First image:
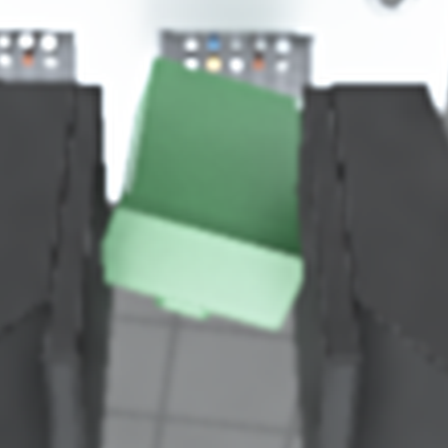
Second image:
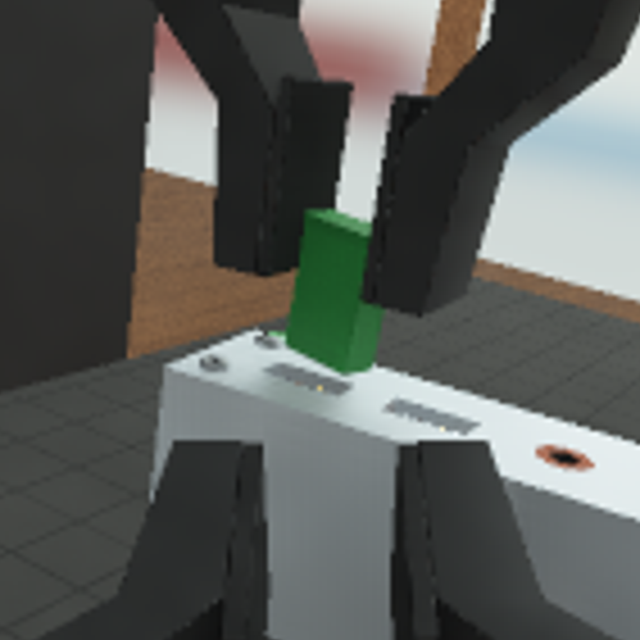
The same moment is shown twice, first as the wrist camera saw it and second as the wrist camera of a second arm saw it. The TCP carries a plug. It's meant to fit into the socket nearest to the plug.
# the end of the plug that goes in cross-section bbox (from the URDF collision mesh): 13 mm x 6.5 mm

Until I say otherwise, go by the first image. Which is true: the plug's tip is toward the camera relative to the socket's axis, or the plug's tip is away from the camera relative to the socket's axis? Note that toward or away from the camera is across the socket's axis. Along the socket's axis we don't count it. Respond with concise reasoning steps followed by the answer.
The first image: tip at (214, 104), socket at (236, 65)
The second image: tip at (327, 358), socket at (308, 378)
Let g be the gap along the axis, d the offset away from the first image's camera, and s the offset to the right in the first image
s ≈ -1.8 mm
In the first image it looks 3.4 mm out along the axis: 0.56 g + 0.83 d + 0.01 s = 3.4
In the second image it looks 3.5 mm out along the axis: 0.95 g + 0.3 d + 0.13 s = 3.5
Solving: g = 3.3 mm, d = 1.9 mm
Answer: away
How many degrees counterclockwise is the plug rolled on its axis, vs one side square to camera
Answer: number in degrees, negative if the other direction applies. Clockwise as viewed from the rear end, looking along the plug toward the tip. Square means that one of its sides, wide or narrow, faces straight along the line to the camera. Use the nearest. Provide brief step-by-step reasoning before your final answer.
Across its tip, its midline runs from (141, 82) to (286, 125)
Square to the camera, that would run from (139, 97) to (290, 111)
So it's rolled about 13° clockwise
Answer: -13
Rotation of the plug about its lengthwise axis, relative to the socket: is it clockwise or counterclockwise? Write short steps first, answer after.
Across its tip, its midline runs from (141, 82) to (286, 125)
Matched to the socket, that would run from (139, 101) to (291, 107)
So it's rolled about 17° clockwise
Answer: clockwise
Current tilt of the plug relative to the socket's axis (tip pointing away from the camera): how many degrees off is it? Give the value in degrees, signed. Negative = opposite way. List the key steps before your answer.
Tip at (214, 104)
20 mm back along its center line: (200, 257)
If it were straight, that would be at (209, 262)
The difference has a component of 4.8 px toward the camera
At about 10.11 px/mm, that's 4.8 / 10.11 = 0.5 mm
Its rear end leans asin(0.5 / 20) = 1° that way, so its tip points away from the camera
Answer: 1
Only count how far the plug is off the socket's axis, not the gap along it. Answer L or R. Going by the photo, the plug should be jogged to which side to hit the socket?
R
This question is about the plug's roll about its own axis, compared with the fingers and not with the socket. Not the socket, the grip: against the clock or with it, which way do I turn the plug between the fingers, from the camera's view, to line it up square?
against
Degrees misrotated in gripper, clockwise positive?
+17°
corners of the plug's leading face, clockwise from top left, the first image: (152, 52), (299, 95), (274, 154), (131, 112)
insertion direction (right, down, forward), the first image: [0.05, -0.58, 0.81]
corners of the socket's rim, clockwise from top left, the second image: (260, 371), (280, 361), (356, 385), (338, 396)
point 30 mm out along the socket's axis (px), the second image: (340, 185)
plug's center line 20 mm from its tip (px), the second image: (351, 233)
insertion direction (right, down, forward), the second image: [-0.15, 0.91, 0.39]
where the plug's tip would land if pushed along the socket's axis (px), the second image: (323, 379)
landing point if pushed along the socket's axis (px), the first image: (215, 81)
